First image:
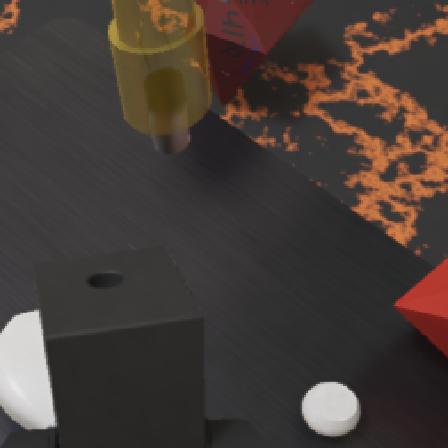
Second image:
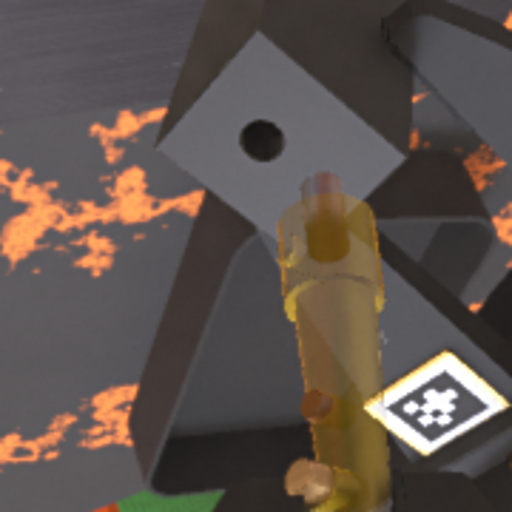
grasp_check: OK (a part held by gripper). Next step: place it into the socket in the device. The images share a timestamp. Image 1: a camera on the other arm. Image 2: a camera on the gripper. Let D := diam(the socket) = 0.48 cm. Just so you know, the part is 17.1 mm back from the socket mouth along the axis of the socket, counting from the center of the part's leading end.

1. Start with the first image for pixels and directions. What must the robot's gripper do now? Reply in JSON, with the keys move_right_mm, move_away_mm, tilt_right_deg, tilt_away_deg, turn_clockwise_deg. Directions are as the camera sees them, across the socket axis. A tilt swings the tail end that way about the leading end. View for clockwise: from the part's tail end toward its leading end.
{"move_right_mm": -9.1, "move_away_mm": 1.8, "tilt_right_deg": 6, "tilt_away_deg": 22, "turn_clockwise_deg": 0}
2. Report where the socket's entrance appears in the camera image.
(105, 279)
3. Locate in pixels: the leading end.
(171, 142)
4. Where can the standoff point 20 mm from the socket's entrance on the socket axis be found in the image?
(90, 118)
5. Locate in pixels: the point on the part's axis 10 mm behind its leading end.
(161, 62)
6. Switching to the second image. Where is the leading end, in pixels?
(321, 185)
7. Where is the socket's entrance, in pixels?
(262, 140)
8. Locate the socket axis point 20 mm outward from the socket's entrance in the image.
(239, 237)
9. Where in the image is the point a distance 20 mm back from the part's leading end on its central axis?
(340, 355)
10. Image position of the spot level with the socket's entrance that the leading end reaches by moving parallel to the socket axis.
(334, 105)
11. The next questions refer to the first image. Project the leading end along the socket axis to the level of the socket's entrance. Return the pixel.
(176, 279)
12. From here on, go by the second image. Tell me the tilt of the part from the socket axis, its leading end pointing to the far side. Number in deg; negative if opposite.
-18.8
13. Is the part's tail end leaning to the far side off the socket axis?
Yes
